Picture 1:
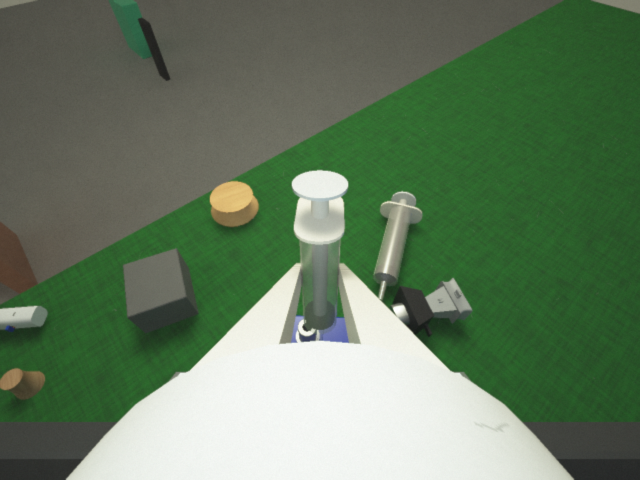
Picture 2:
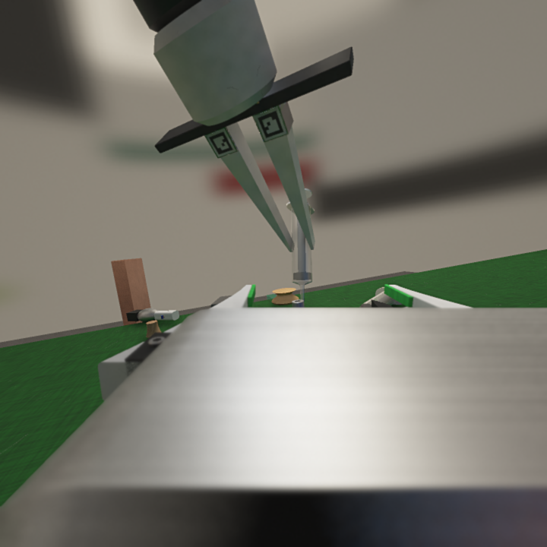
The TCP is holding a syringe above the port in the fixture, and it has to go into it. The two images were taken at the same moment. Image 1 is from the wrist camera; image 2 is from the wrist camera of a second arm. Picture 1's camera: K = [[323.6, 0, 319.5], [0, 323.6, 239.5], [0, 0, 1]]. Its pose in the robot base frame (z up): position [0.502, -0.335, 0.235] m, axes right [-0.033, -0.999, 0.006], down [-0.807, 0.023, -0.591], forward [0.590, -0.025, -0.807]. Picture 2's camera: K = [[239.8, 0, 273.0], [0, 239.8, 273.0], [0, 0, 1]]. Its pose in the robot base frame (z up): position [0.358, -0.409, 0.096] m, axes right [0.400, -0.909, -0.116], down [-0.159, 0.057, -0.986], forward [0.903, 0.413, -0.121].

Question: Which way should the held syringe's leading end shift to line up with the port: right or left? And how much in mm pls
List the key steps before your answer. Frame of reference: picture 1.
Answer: Tip at (320, 339), port at (307, 326)
Gap along the axis ≈ 1.7 mm
Pushed straight in, it lands at (319, 340)
Its miss has a component of 12.4 px right
Scale that way ≈ 1.6 px/mm
Offset = 12.4 / 1.6 = 7.8 mm
Answer: Left, 7.8 mm
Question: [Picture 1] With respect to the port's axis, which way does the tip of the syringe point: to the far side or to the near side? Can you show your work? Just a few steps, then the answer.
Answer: If it were straight, the syringe would be seen about 19° from end-on
It's seen about 34° from end-on
Its tail end leans 34 - 19 = 15° to the far side, so its tip points to the near side
Answer: Near side
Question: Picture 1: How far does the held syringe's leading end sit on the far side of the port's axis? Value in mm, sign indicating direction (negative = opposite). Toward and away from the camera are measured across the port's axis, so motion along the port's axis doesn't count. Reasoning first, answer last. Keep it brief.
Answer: Picture 1: tip at (320, 339), port at (307, 326)
Picture 2: tip at (302, 301), port at (297, 301)
Let g be the gap along the axis, d the offset away from picture 1's camera, and s the offset to the right in picture 1
s ≈ 7.8 mm
In picture 1 it looks -8.0 mm out along the axis: 0.36 g + 0.93 d - 0.05 s = -8.0
In picture 2 it looks -1.0 mm out along the axis: 0.97 g + 0.23 d - 0.08 s = -1.0
Solving: g = 1.7 mm, d = -8.8 mm
Answer: -8.8
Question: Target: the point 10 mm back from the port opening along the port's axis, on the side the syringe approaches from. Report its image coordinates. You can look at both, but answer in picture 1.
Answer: (306, 320)
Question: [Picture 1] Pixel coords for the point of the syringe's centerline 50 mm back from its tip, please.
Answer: (320, 282)
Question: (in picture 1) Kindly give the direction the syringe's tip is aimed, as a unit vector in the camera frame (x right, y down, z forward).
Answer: [0.00, 0.78, 0.62]
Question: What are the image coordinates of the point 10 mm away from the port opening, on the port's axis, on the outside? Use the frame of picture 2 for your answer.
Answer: (296, 291)
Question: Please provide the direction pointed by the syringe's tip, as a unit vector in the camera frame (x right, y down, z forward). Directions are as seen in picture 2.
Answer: [0.00, 0.99, -0.12]
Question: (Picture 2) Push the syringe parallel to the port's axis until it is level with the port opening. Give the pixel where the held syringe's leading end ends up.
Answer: (302, 303)
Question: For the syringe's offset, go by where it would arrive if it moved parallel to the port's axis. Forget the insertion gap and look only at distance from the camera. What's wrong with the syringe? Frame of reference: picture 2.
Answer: Too close to the camera.
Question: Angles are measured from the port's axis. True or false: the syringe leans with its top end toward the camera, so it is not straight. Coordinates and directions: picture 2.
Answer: False
